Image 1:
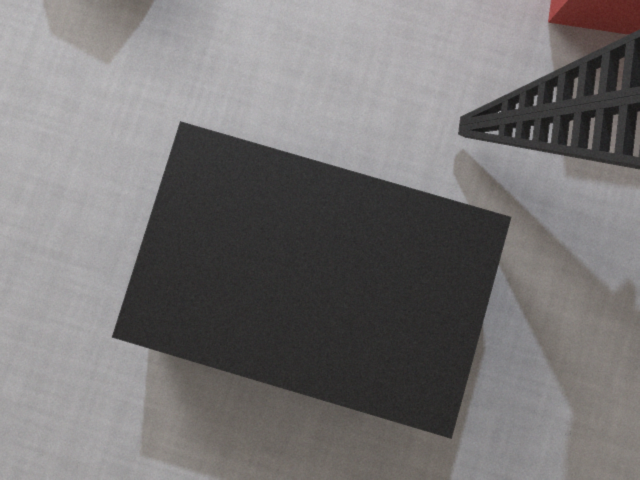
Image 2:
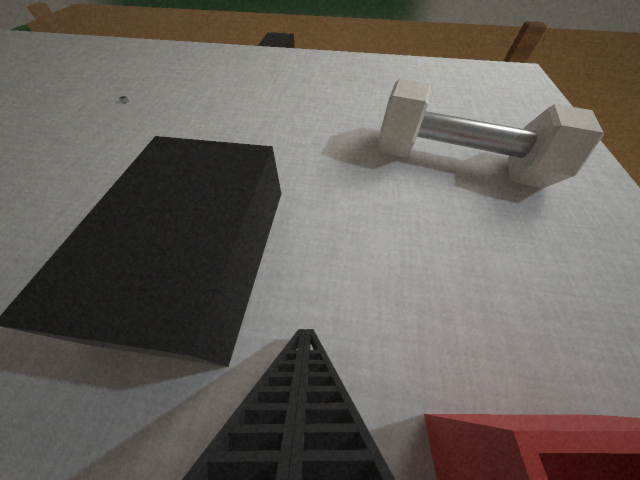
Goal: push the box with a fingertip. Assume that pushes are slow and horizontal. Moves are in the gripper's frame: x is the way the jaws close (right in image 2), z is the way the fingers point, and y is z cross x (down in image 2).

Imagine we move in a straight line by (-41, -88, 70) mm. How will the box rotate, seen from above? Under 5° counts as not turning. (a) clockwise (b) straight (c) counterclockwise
c
